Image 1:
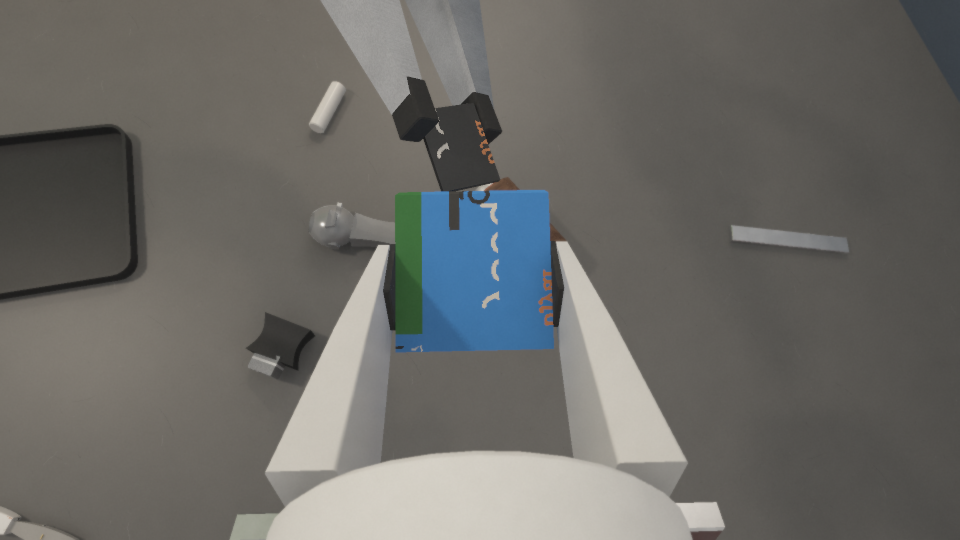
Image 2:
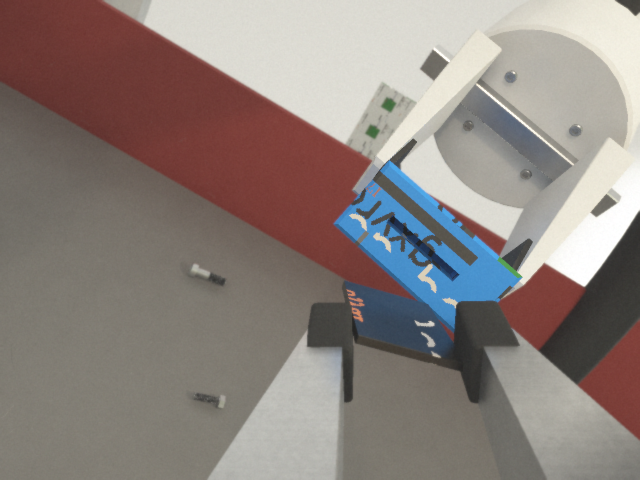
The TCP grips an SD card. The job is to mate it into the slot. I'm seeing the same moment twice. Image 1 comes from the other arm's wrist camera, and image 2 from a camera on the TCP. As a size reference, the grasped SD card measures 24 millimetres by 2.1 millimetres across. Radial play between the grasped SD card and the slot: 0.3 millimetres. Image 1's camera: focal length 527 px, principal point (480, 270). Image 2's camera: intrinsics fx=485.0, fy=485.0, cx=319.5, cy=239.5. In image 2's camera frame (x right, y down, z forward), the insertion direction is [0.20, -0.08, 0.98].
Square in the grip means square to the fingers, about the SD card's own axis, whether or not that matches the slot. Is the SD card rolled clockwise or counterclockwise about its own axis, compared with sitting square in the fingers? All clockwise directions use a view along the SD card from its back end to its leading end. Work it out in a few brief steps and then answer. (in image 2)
Across its leading end, its midline runs from (342, 283) to (426, 307)
Square in the fingers, that would run from (340, 297) to (429, 292)
So it's rolled about 20° clockwise
Answer: Clockwise

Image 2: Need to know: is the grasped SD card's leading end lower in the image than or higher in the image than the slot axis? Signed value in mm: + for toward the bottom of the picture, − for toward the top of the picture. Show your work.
Leading end at (385, 295), slot at (422, 248)
Gap along the axis ≈ 8.4 mm
Pushed straight in, it lands at (387, 289)
Its miss has a component of 42.6 px toward the bottom of the picture
Scale that way ≈ 3.51 px/mm
Offset = 42.6 / 3.51 = 12.1 mm
Answer: 12.1

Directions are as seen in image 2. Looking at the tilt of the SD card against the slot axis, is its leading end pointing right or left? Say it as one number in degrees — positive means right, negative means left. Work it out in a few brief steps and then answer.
Leading end at (385, 295)
30 mm back along its center line: (409, 349)
If it were straight, that would be at (374, 323)
The difference has a component of 35.0 px right
At about 4.85 px/mm, that's 35.0 / 4.85 = 7.2 mm
Its back end leans asin(7.2 / 30) = 14° that way, so its leading end points left
Answer: -14

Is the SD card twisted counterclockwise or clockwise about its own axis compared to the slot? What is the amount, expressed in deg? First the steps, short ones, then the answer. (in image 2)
Across its leading end, its midline runs from (342, 283) to (426, 307)
Matched to the slot, that would run from (351, 268) to (417, 321)
So it's rolled about 23° counterclockwise
Answer: Counterclockwise, 23°

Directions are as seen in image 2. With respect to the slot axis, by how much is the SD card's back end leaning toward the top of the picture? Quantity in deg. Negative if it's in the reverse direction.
-11

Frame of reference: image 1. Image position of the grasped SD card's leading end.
(472, 187)

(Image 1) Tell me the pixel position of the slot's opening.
(474, 199)

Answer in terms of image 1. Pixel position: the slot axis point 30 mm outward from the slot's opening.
(472, 114)

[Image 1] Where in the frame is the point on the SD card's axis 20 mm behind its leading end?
(454, 137)

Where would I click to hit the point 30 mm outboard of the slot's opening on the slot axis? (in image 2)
(422, 261)

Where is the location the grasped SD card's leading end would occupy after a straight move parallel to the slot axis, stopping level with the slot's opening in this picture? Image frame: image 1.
(472, 209)
